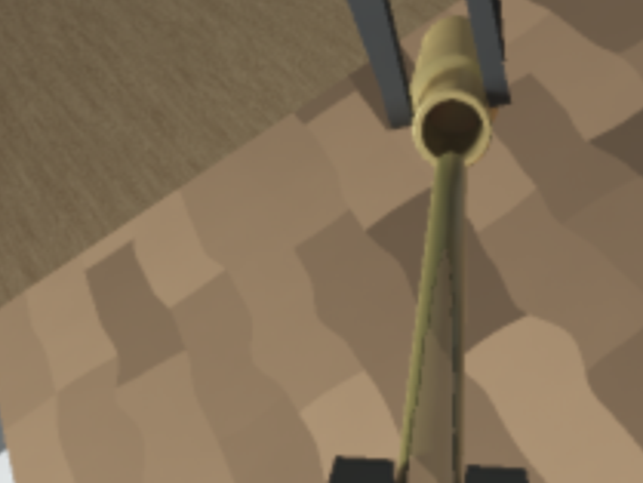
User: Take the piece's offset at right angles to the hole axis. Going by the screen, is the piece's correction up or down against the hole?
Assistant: The correction is up on the screen.
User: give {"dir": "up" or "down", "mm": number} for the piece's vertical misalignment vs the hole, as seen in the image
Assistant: {"dir": "down", "mm": 1}
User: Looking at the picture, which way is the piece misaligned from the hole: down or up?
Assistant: Down
